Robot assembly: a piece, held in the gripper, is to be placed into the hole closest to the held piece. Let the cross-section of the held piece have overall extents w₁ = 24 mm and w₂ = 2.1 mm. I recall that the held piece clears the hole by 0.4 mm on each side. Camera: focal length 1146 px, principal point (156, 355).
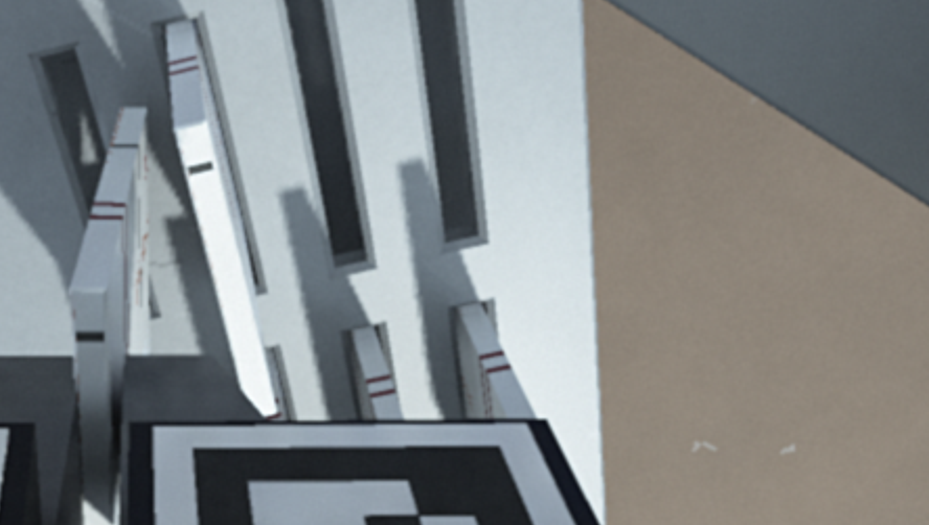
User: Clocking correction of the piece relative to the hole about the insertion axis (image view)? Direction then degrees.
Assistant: CCW 14 deg

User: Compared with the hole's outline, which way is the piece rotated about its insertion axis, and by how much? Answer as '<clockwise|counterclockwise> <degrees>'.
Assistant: clockwise 14

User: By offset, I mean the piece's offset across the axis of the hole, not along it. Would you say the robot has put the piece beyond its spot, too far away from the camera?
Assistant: Yes

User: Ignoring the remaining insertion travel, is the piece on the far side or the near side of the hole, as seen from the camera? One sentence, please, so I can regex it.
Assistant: It is on the far side.

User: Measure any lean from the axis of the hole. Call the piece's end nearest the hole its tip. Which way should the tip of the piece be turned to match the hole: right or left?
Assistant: Left

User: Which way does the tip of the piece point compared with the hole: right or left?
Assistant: Right

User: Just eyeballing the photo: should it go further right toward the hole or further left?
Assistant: It should go further left.

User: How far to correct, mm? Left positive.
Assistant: 3.2 mm

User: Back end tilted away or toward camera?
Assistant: toward

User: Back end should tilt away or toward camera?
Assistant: away

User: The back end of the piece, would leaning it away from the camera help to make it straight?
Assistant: Yes
